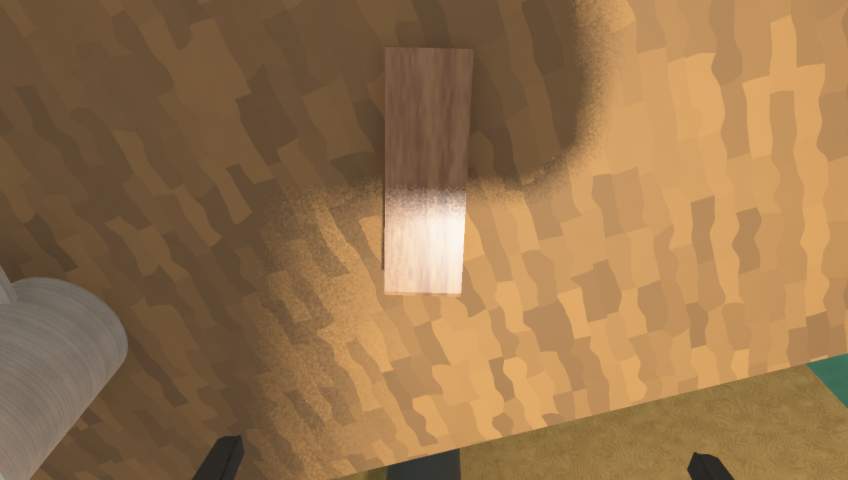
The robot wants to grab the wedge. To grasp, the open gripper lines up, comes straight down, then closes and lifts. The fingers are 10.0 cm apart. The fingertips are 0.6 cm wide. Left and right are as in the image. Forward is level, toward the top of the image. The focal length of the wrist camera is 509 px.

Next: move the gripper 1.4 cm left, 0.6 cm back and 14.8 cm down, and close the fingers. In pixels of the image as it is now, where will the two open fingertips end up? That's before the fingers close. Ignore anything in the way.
(318, 202) and (524, 209)

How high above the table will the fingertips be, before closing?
0.6 cm

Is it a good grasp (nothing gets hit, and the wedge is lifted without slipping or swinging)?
Yes.

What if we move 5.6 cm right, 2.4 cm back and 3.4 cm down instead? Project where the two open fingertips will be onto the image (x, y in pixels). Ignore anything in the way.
(478, 412) and (809, 425)

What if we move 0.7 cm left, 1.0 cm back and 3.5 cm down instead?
(263, 368) and (603, 381)

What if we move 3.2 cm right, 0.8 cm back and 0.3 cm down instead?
(388, 458) and (813, 475)

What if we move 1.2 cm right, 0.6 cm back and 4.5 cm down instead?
(333, 338) and (660, 350)
